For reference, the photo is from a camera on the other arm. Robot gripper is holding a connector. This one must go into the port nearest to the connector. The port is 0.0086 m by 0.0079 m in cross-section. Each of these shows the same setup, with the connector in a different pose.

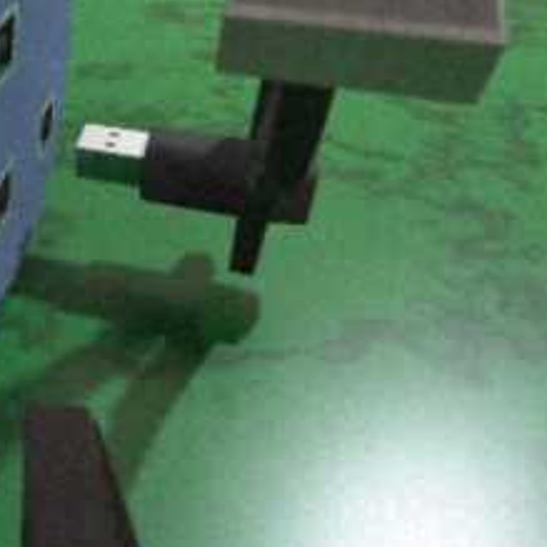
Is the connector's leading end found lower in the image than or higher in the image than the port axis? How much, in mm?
3 mm lower
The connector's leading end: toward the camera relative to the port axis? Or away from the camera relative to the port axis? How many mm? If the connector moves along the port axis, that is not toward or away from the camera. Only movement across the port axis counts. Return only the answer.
2 mm away
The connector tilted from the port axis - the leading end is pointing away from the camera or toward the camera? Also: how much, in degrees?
0°
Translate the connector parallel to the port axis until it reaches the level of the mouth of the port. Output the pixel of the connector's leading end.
(44, 146)

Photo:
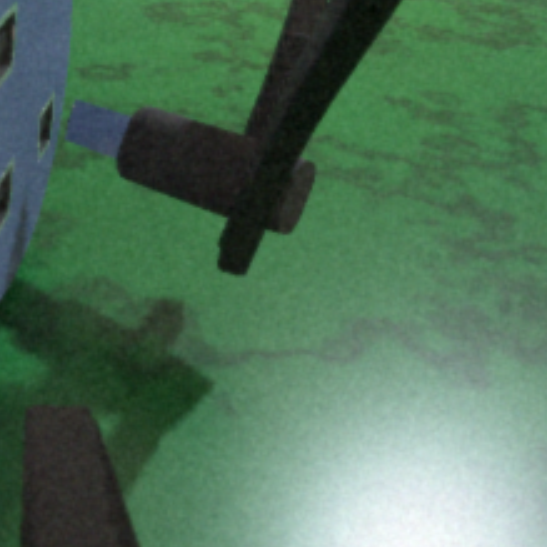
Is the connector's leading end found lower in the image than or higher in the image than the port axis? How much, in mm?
2 mm higher
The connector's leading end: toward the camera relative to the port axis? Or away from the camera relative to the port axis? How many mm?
2 mm toward
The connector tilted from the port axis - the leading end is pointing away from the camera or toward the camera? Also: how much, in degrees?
22° away
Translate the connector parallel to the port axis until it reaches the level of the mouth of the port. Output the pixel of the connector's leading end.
(45, 117)

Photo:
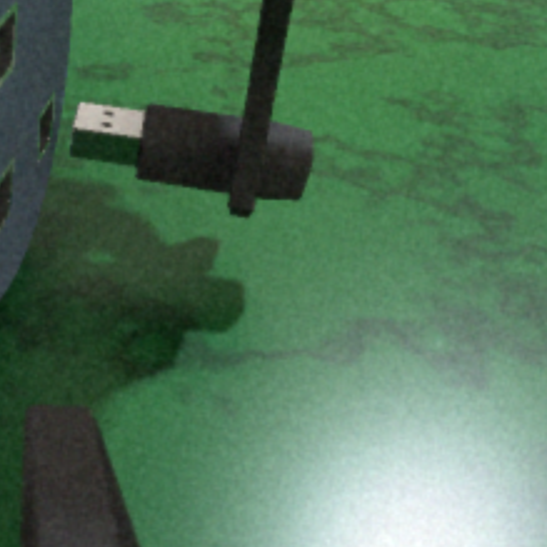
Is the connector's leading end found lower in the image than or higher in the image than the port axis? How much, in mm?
0 mm
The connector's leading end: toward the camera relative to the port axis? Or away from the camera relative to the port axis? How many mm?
0 mm
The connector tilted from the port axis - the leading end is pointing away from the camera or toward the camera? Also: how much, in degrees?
6° toward
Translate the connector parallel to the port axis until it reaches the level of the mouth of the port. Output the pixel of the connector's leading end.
(45, 126)

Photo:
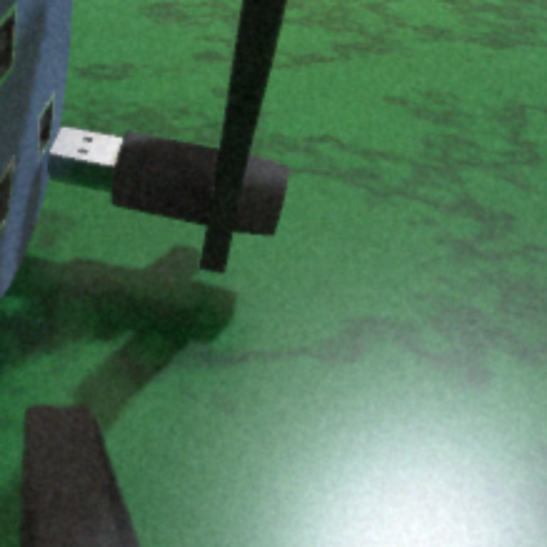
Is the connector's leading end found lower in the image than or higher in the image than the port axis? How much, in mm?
5 mm lower
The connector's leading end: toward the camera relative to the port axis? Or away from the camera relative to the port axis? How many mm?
1 mm away
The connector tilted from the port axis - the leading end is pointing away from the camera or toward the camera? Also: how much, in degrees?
0°
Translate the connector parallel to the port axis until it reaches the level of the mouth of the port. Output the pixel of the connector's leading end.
(43, 153)

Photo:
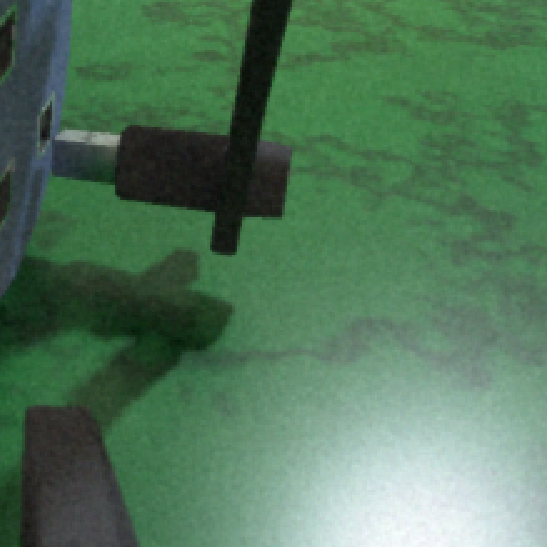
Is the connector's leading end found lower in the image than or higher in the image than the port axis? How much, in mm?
4 mm lower
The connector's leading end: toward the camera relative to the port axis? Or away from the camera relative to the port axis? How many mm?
2 mm away
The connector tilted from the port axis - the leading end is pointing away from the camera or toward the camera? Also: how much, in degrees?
5° away
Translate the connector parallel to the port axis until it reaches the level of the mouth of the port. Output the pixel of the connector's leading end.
(44, 150)
